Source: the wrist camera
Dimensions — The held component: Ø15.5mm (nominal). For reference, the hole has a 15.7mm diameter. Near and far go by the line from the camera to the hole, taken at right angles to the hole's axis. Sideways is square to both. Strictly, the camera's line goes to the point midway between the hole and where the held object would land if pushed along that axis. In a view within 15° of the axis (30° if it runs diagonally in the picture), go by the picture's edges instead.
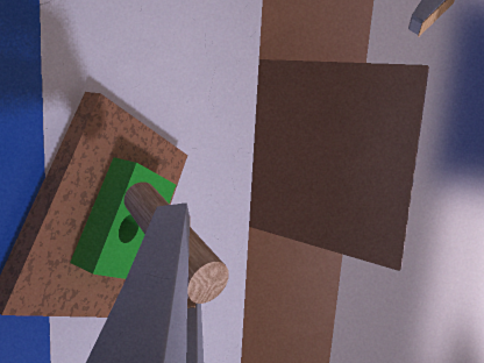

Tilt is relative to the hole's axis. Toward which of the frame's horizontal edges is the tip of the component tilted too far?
Toward the top edge
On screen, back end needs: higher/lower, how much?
Higher, 19.0°
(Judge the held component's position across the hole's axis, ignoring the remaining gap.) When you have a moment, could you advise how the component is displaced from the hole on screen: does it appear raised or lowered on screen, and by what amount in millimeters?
Raised, 16 mm
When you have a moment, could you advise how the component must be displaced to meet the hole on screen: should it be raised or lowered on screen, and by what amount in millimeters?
Lowered, 16 mm
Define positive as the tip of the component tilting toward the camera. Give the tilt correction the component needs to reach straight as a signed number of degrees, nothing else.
20.4
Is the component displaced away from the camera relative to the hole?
No
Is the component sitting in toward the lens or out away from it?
in
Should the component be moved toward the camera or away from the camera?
away from the camera
